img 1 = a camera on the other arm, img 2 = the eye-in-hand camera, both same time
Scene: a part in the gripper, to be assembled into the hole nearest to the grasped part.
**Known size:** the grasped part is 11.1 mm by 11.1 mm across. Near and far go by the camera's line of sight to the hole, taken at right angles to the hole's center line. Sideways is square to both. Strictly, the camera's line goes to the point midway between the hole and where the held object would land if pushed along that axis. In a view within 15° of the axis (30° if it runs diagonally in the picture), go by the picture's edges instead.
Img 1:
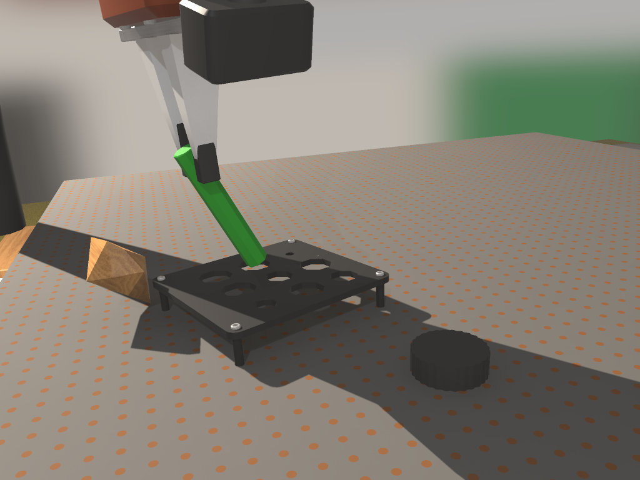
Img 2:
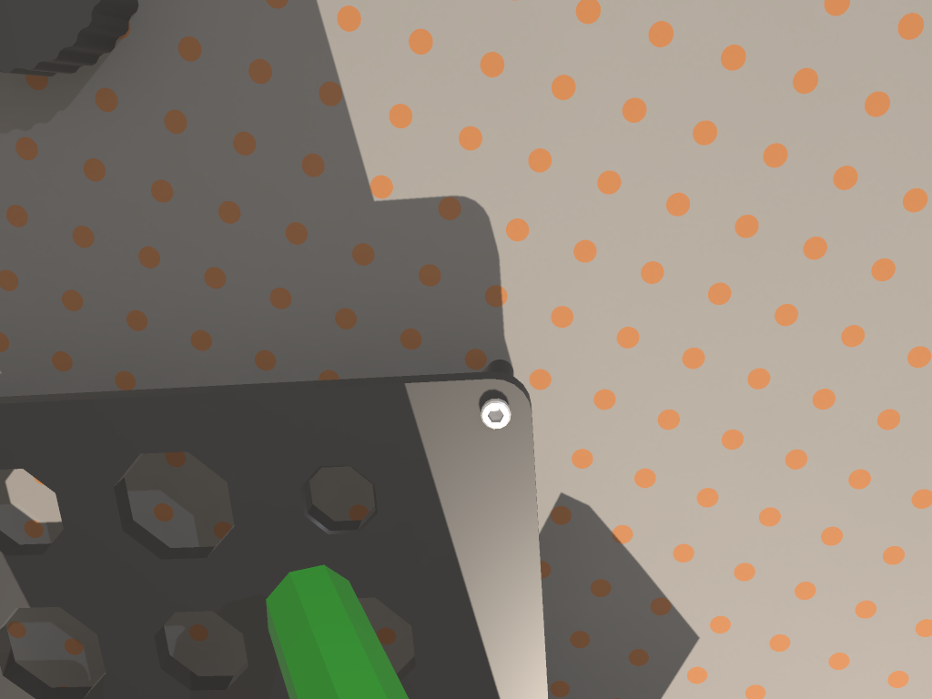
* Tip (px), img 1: [257, 260]
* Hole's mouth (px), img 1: [265, 303]
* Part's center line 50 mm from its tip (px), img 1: [207, 184]
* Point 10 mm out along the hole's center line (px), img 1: [263, 286]
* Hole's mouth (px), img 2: [339, 500]
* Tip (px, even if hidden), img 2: [308, 602]
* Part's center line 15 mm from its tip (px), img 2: [336, 671]
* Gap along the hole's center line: 24.0 mm
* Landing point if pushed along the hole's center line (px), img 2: [345, 518]
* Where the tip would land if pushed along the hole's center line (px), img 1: [261, 301]

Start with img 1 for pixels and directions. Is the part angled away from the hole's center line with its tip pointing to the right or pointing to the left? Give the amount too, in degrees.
Right, 24 degrees

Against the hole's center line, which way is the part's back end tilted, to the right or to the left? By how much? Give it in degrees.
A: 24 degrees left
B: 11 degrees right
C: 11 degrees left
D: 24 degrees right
A

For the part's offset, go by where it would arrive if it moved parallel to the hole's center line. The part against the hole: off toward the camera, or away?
away

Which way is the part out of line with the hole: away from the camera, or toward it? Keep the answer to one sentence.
It is out of line away from the camera.

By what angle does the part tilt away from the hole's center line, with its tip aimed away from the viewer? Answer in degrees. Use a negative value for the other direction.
12

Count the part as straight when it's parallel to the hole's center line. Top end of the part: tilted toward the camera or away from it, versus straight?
Toward

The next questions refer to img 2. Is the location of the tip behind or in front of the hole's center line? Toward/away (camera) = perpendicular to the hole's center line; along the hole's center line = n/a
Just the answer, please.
Behind
